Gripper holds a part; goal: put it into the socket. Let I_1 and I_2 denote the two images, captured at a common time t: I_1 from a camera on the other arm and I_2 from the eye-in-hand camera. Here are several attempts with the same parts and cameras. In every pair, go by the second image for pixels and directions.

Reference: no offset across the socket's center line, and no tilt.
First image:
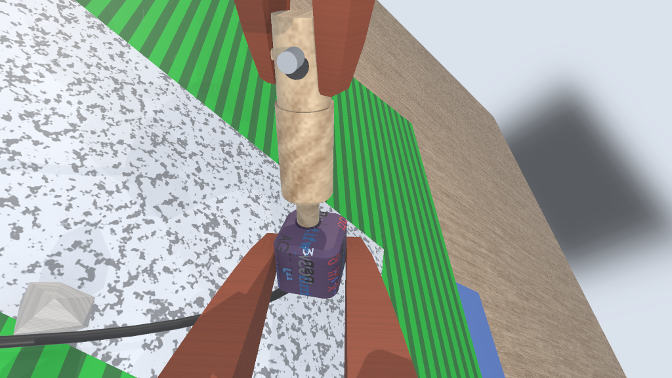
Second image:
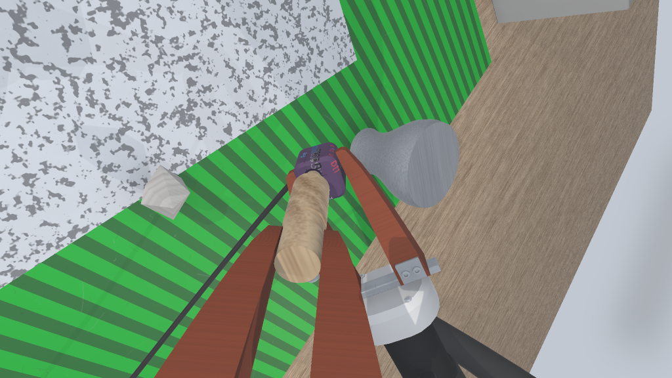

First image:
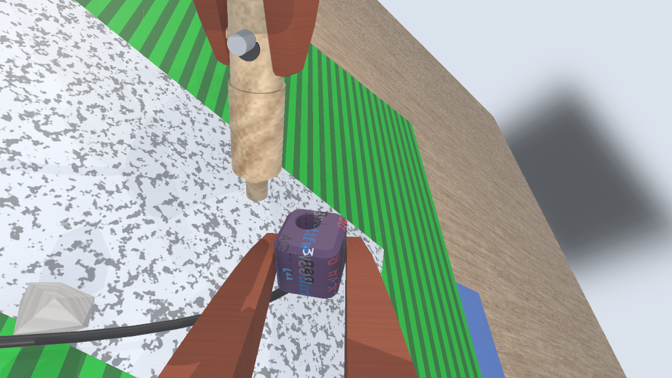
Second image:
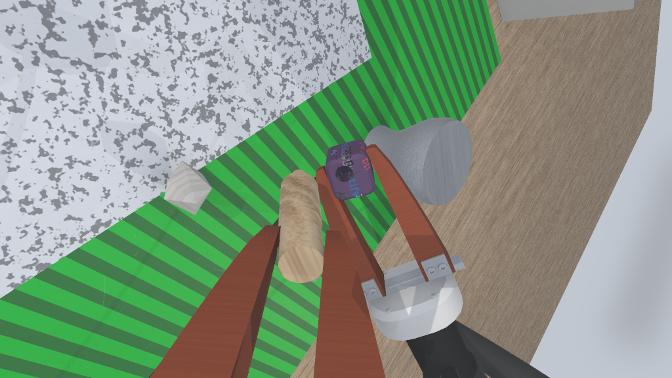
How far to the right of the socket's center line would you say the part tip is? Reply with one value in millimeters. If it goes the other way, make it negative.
-27.9
